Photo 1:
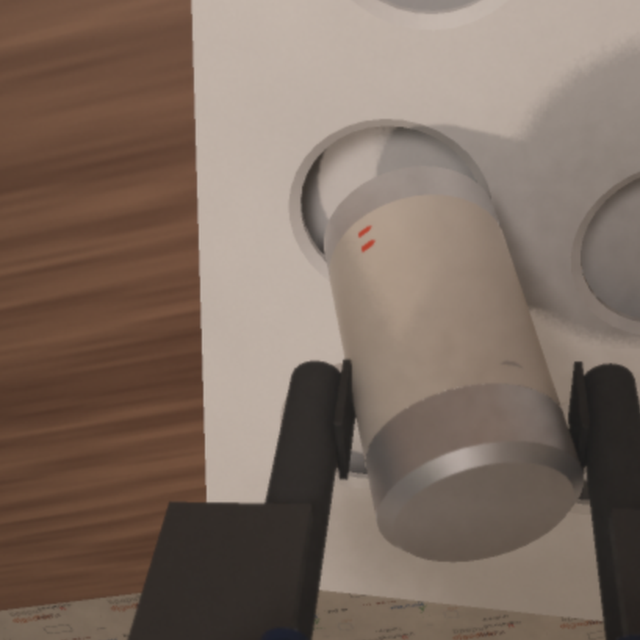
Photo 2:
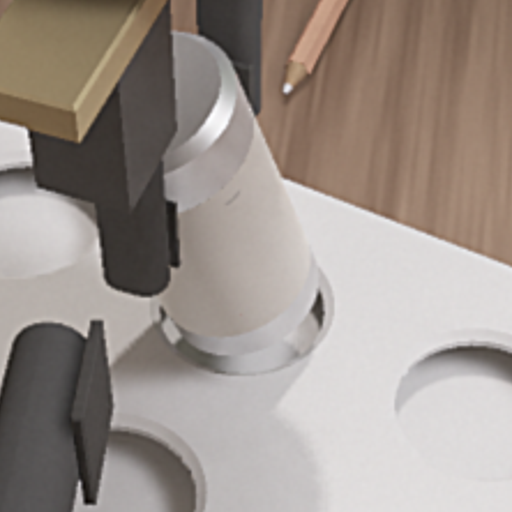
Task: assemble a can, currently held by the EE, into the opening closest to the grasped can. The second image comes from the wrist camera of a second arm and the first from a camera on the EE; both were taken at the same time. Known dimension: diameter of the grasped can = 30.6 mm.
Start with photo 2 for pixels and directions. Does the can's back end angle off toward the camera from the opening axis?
yes
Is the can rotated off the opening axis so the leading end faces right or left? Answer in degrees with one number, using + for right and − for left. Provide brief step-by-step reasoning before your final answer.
Leading end at (245, 293)
30 mm back along its center line: (199, 203)
If it were straight, that would be at (245, 181)
The difference has a component of 46.3 px left
At about 5.56 px/mm, that's 46.3 / 5.56 = 8.3 mm
Its back end leans asin(8.3 / 30) = 16° that way, so its leading end points right
Answer: 16
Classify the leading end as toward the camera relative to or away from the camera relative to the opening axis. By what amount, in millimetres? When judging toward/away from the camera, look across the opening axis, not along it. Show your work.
Photo 2: leading end at (245, 293), opening at (242, 303)
Photo 1: leading end at (408, 229), opening at (390, 217)
Let g be the gap along the axis, d the offset away from photo 2's camera, and s the offset to the right in photo 2
s ≈ 0.7 mm
In photo 2 it looks 2.0 mm out along the axis: 0.66 g + 0.75 d = 2.0
In photo 1 it looks 3.4 mm across the axis (right is positive): -0.88 d - 0.48 s = 3.4
Solving: g = 7.9 mm, d = -4.2 mm
Answer: toward, 4.2 mm
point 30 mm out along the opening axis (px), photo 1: (379, 312)
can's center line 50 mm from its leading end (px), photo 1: (469, 461)
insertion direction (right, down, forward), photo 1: [0.04, -0.70, 0.72]
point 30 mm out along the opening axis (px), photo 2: (241, 196)
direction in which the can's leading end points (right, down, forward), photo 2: [0.26, 0.43, 0.87]
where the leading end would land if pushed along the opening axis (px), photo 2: (246, 319)
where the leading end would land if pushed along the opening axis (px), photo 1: (410, 206)
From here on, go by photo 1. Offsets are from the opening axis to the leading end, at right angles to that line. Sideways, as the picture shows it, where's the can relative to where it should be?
Too far right
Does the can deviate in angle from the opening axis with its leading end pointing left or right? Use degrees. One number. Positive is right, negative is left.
-14
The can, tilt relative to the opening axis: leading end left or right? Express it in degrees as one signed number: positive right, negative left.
-14
